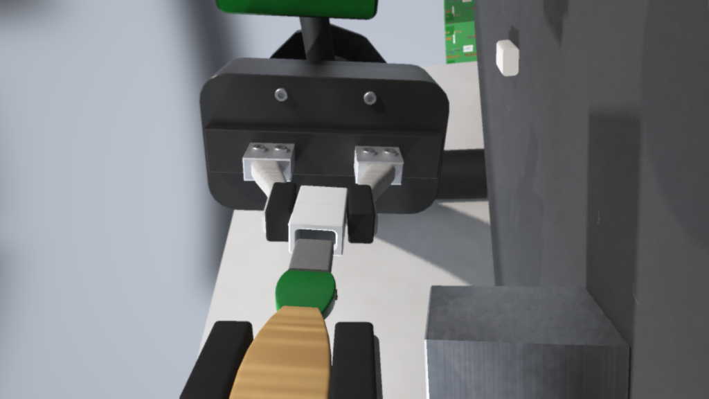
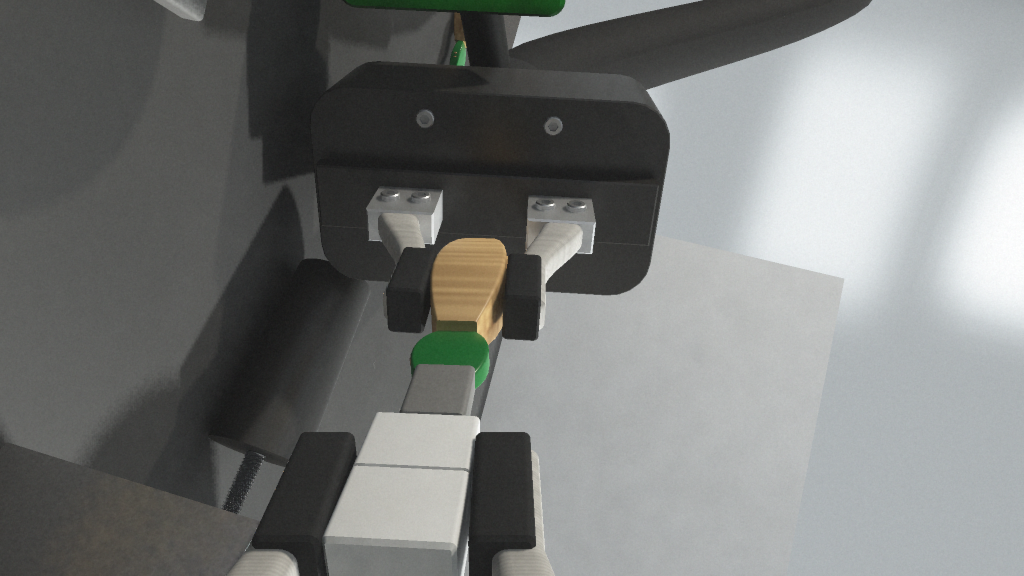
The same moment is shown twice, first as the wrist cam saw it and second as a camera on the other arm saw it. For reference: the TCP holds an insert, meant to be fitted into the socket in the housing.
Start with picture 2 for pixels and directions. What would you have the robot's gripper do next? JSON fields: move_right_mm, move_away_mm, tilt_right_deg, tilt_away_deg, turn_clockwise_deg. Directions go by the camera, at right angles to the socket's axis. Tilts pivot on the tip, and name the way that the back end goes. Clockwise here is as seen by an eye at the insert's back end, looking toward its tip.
{"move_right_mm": 0.1, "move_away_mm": -0.1, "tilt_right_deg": 0, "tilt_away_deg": 0, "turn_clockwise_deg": 0}

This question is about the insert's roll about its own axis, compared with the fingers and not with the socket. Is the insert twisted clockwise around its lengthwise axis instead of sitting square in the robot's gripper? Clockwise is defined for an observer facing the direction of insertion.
yes

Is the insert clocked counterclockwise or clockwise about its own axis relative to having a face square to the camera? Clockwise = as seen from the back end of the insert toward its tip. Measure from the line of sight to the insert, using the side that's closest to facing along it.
clockwise
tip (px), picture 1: (314,247)
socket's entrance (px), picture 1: (315,239)
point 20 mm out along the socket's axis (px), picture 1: (306,284)
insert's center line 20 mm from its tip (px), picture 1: (305,295)
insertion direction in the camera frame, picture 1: [0.04, -0.44, 0.90]
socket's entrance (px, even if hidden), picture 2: (428,441)
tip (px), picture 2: (432,425)
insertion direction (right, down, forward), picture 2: [-0.07, 0.40, -0.91]
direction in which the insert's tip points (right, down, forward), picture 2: [-0.06, 0.40, -0.91]
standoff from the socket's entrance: 4 mm
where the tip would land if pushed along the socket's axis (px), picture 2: (428,441)
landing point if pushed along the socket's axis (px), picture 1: (316,239)

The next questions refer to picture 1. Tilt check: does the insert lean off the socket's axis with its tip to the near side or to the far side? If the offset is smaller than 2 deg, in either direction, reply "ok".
ok

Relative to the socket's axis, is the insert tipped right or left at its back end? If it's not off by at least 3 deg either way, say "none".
none
